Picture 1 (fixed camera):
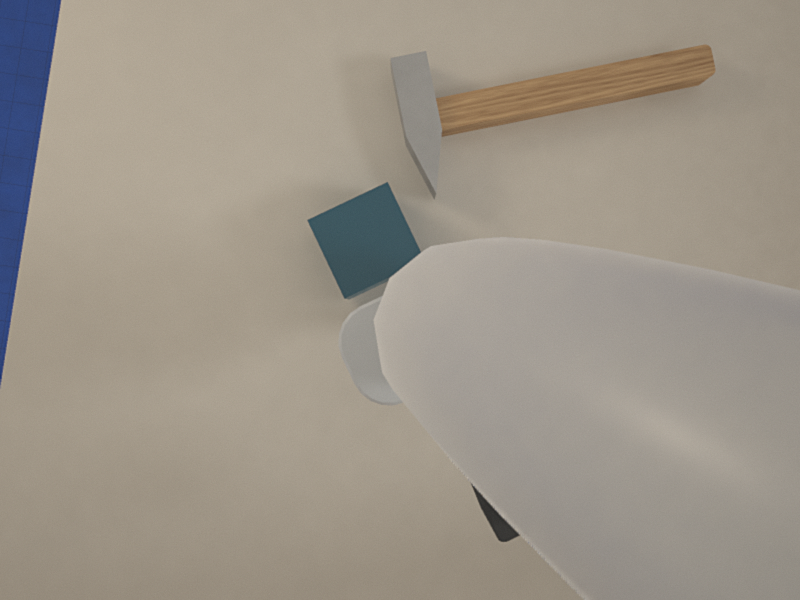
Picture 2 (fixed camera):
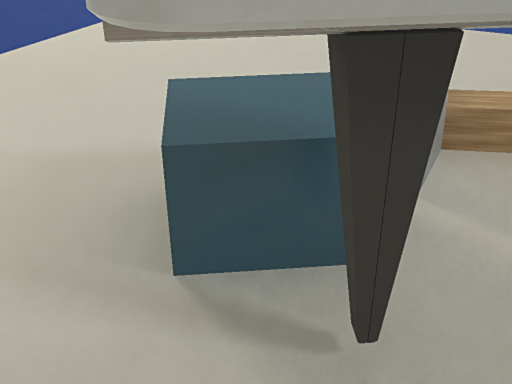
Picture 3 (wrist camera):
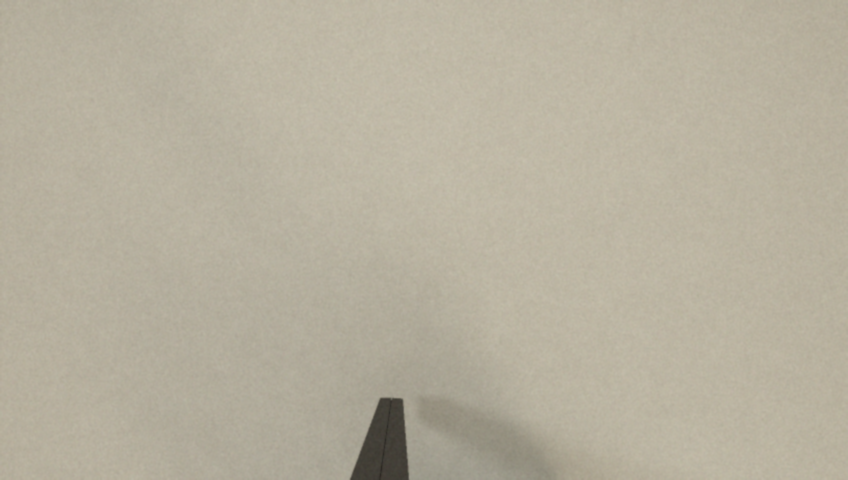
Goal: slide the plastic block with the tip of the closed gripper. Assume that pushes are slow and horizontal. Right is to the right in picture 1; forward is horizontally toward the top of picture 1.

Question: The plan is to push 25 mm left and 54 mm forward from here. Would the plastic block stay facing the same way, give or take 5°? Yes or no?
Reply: No
